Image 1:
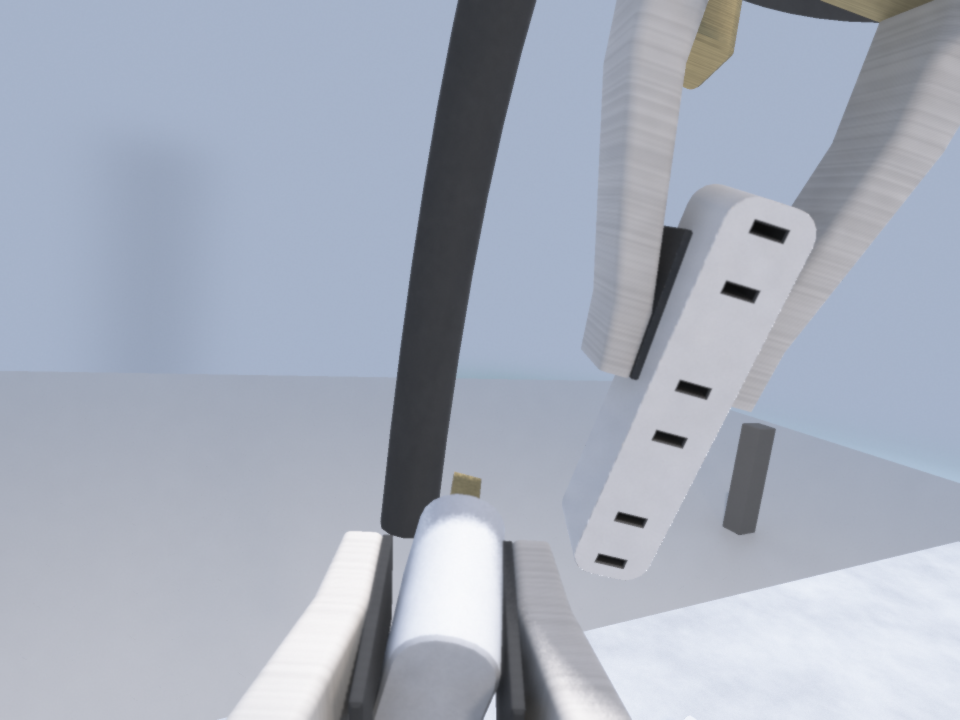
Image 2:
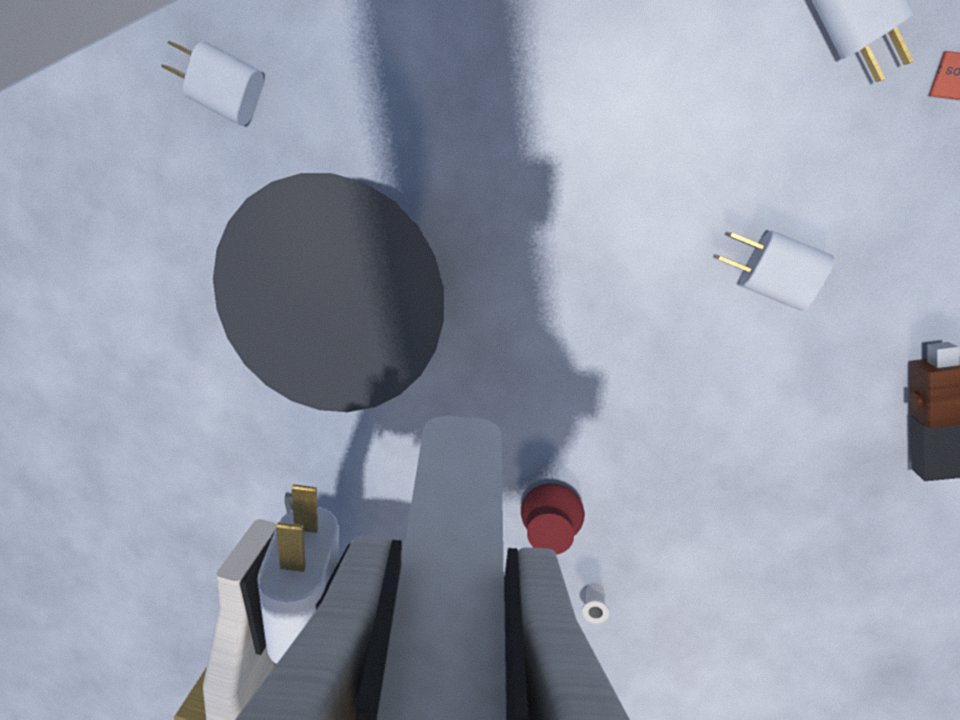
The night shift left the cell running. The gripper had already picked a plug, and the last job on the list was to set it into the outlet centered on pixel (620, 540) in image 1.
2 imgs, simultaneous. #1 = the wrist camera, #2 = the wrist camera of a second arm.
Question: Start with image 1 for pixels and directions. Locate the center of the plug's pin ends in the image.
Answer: (460, 498)

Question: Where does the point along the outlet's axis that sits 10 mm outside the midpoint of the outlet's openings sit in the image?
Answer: (631, 570)

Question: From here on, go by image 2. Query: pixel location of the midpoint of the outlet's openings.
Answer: (456, 508)

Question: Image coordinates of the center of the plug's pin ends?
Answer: (297, 505)

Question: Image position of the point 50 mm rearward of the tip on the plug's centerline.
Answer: (304, 615)

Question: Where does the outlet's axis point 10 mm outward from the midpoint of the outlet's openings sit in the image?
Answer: (454, 535)

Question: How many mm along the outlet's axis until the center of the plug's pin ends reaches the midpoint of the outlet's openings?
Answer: 0.9 mm

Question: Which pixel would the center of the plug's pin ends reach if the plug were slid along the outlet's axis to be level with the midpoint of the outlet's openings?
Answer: (296, 502)

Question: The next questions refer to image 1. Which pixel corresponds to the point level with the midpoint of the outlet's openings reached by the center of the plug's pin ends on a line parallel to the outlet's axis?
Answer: (460, 496)

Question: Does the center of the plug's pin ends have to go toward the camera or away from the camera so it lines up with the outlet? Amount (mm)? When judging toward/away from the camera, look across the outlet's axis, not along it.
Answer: Away, 20.1 mm

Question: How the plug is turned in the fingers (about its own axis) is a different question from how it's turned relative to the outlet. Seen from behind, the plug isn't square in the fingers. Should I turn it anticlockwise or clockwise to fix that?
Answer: anticlockwise

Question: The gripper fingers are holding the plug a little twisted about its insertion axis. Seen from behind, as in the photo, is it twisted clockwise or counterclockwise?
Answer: Clockwise

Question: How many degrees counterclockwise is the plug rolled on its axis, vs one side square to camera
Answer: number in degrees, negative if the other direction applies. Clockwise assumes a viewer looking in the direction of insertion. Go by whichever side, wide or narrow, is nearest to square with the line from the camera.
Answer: -8.5

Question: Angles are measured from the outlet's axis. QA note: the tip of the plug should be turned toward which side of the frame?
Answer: Left

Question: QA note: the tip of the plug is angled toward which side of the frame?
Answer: Right

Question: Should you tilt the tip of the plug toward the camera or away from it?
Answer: away

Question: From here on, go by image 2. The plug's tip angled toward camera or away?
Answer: toward

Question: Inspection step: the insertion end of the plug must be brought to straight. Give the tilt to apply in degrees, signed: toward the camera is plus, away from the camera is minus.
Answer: -4.4°
